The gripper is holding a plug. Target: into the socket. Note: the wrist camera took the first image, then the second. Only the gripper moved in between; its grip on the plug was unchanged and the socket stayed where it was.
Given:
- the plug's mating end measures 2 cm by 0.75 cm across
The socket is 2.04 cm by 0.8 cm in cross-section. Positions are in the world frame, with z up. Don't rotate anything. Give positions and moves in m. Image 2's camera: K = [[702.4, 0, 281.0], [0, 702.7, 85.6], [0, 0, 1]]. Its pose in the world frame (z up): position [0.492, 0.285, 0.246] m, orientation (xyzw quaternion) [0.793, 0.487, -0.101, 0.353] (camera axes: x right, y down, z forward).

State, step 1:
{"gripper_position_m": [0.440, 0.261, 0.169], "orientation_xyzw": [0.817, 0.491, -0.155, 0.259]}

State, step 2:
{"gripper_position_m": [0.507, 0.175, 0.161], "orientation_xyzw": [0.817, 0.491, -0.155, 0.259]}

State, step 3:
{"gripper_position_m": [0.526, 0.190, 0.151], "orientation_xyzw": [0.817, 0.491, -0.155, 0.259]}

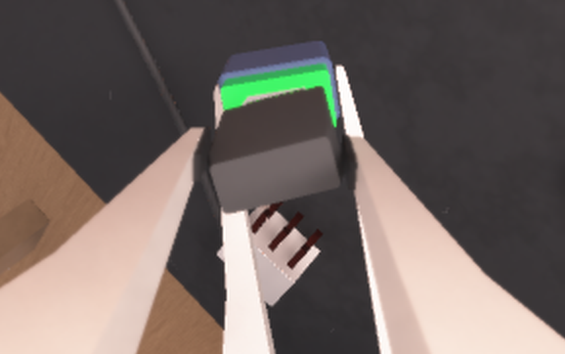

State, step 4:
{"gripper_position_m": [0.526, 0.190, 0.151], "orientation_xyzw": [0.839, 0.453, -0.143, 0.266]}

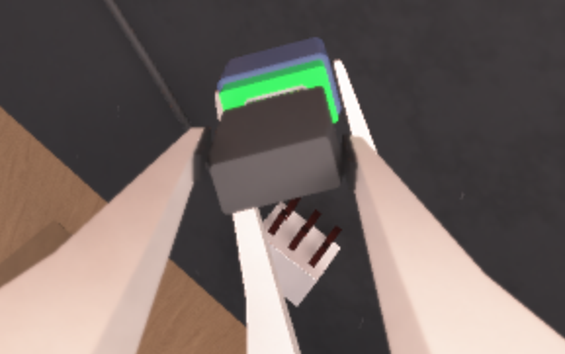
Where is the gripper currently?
[0.526, 0.190, 0.151]
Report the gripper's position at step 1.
[0.440, 0.261, 0.169]
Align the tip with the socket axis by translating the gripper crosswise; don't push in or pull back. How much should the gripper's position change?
[0.000, 0.000, 0.000]
